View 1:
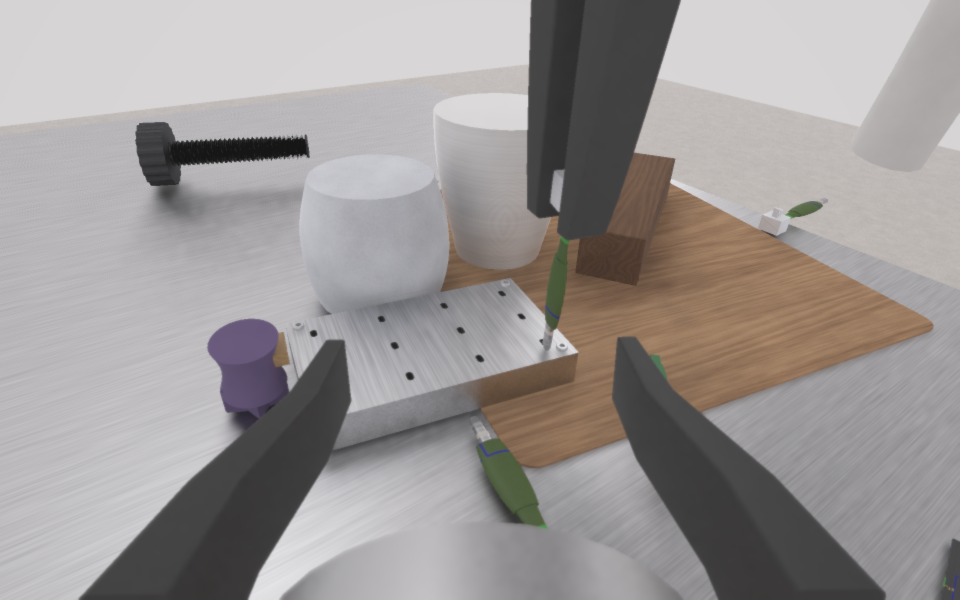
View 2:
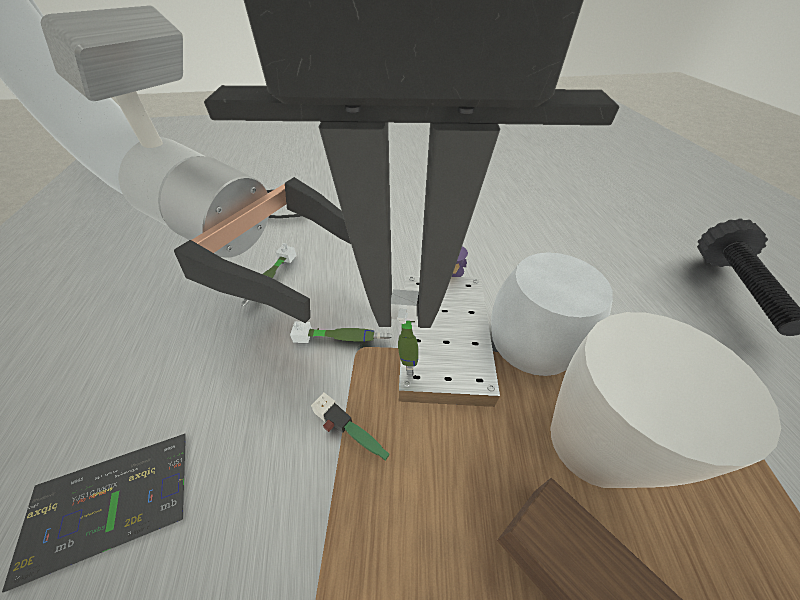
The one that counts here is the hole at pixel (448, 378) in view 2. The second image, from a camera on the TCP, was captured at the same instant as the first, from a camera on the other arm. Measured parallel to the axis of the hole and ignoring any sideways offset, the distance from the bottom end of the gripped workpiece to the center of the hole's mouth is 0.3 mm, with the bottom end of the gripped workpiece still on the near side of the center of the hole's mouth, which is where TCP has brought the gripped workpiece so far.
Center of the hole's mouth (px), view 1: (521, 316)
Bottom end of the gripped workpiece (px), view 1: (546, 348)
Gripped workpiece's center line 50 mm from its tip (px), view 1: (562, 255)
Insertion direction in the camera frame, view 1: [-0.03, 0.84, 0.54]
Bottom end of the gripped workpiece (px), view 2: (410, 375)
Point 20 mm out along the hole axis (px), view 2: (451, 364)
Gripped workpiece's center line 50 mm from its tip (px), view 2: (407, 334)
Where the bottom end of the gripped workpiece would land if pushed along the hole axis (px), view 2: (410, 375)
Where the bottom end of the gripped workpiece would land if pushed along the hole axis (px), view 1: (546, 348)
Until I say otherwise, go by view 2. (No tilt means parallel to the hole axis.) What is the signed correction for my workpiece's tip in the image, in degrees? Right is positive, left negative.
-4°
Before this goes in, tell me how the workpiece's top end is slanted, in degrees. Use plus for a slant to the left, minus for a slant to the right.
+4°
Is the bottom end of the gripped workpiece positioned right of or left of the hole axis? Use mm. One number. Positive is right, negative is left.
-27
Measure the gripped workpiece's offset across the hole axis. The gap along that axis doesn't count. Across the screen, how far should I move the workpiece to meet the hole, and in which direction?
27 mm to the right
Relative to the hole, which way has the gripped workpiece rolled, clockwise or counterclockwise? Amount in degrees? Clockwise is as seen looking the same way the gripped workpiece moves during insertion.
Hard to tell from this view: somewhere between 32° clockwise and 1° clockwise. A closer look or another angle would help.
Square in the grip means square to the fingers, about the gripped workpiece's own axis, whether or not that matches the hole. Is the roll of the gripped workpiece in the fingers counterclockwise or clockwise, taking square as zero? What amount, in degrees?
Can't tell exactly from this view: somewhere between 15° clockwise and 16° counterclockwise. A closer look or another angle would help.
